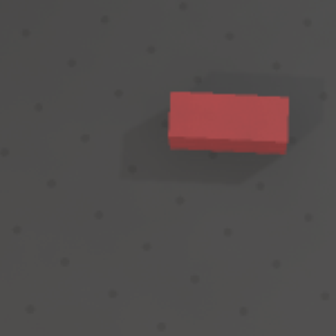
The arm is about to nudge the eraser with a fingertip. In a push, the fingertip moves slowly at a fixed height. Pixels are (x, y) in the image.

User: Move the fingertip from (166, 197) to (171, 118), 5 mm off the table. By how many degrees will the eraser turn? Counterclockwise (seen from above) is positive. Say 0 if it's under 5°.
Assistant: -27
